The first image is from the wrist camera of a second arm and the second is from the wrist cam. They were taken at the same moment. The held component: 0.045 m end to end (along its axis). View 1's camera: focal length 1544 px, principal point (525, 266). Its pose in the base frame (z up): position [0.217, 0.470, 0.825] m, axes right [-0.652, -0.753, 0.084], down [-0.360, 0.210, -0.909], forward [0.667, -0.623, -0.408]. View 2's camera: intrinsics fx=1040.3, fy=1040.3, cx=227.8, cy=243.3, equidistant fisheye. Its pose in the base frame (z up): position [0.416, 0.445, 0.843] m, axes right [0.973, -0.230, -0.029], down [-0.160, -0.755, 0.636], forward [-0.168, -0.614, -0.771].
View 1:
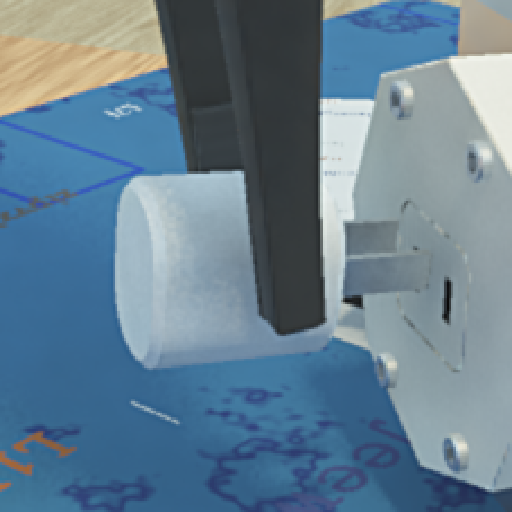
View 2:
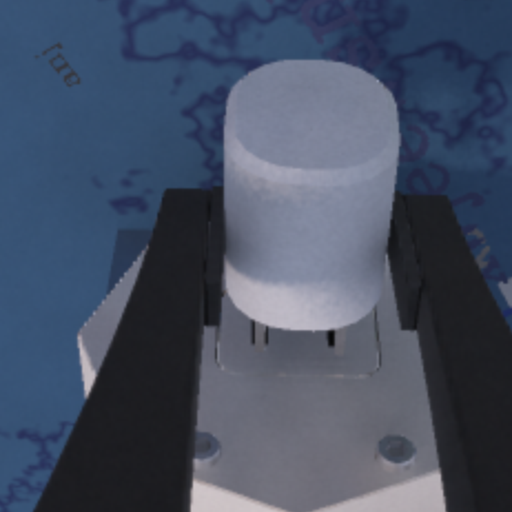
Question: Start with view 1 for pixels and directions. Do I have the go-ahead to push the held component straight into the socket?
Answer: Not yet. Swing the held component's tail end 2° down in the image and 2° farther from the camera, pivoting on its tip. Turn it 2° counterclockwise, as seen from its tail end. Shift the held component 6 mm down in the image and 3 mm farther from the camera. Then guide it straight in.
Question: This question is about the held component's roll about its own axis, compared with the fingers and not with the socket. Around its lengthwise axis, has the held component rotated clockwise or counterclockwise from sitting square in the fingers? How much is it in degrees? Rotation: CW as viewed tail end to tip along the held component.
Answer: clockwise, 2°
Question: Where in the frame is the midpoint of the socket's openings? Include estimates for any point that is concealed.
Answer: (431, 284)
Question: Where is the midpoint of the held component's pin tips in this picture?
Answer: (412, 252)
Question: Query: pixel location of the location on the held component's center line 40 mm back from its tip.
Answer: (168, 271)
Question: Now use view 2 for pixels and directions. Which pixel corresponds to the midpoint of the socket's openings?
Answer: (297, 329)
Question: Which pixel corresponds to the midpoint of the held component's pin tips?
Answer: (299, 340)
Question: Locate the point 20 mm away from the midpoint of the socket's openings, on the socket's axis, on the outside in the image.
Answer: (304, 237)
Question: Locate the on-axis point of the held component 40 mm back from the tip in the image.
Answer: (310, 141)
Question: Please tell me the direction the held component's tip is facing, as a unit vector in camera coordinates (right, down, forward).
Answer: [0.01, 0.74, 0.68]
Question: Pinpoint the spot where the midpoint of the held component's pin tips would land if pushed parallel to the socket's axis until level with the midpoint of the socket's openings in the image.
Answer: (298, 356)
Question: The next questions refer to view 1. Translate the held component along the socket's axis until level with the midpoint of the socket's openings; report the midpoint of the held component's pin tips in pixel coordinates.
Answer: (433, 249)
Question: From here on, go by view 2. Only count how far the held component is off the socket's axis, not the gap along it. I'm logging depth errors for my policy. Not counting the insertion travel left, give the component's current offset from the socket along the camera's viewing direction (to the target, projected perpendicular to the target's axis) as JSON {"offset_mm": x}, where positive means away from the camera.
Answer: {"offset_mm": -6}
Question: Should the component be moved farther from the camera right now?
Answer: Yes
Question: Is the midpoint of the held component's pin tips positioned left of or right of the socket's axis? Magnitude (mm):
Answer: 0 mm
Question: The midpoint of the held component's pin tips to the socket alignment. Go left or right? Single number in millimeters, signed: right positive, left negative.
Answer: 0
